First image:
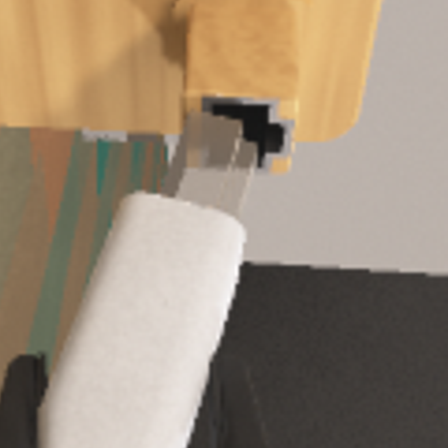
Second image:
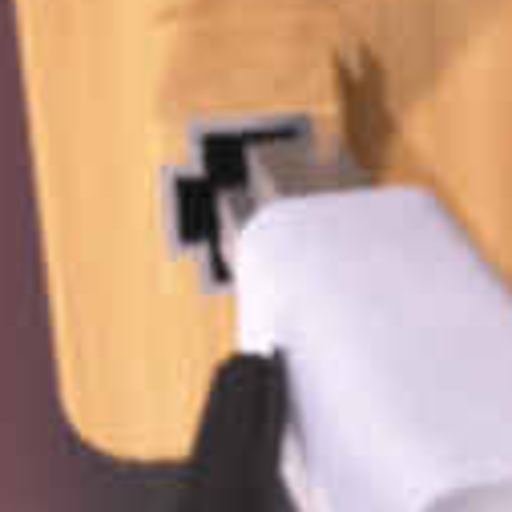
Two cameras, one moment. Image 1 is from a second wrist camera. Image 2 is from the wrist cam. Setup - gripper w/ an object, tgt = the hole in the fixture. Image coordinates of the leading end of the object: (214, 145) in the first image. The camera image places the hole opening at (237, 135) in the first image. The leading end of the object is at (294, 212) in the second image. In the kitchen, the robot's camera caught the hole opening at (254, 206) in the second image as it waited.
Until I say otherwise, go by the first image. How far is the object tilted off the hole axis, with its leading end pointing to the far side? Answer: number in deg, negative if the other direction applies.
1.0
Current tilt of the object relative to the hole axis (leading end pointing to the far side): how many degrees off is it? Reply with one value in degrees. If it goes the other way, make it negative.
1.0
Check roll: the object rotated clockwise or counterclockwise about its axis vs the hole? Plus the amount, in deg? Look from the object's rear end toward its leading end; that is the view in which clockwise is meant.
Clockwise, 2.0 deg
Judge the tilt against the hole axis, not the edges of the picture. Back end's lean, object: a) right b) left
b
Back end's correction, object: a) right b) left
a
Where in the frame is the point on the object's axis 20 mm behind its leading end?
(169, 273)
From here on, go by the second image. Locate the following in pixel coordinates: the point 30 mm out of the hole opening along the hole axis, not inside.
(256, 396)
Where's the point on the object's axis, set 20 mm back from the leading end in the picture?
(363, 329)
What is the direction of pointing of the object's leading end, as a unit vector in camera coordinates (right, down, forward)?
[-0.30, -0.36, 0.88]
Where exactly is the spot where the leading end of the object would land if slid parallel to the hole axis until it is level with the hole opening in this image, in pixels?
(293, 203)
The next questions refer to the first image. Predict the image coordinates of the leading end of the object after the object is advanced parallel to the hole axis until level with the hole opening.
(214, 134)
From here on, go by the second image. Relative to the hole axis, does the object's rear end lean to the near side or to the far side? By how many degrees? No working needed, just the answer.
Far side, 0.5 deg
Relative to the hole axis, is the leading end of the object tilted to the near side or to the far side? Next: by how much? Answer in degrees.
Near side, 0.5 deg
